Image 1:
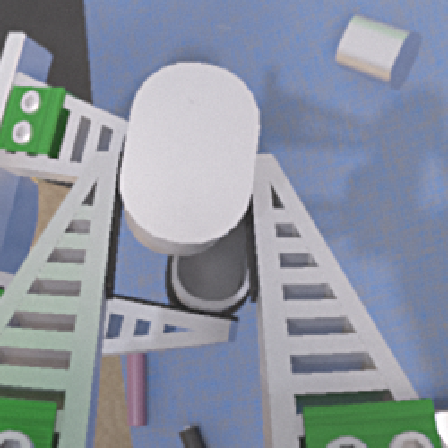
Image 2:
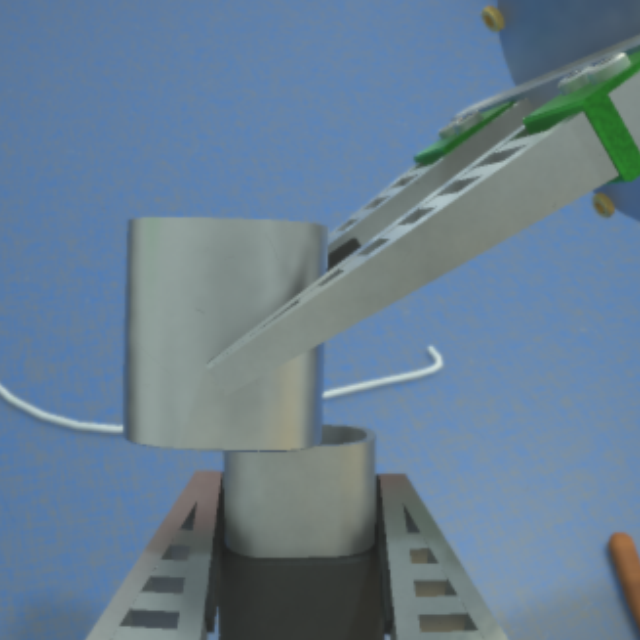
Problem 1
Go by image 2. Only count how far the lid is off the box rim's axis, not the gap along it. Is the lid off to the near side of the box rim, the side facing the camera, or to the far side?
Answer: near

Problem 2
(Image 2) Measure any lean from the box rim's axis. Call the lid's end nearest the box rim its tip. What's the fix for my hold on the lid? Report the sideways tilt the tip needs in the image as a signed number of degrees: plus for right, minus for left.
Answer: 2°

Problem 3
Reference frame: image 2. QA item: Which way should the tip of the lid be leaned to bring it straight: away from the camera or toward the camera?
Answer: The tip should be leaned 3° away from the camera.

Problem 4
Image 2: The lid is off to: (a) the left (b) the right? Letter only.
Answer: a
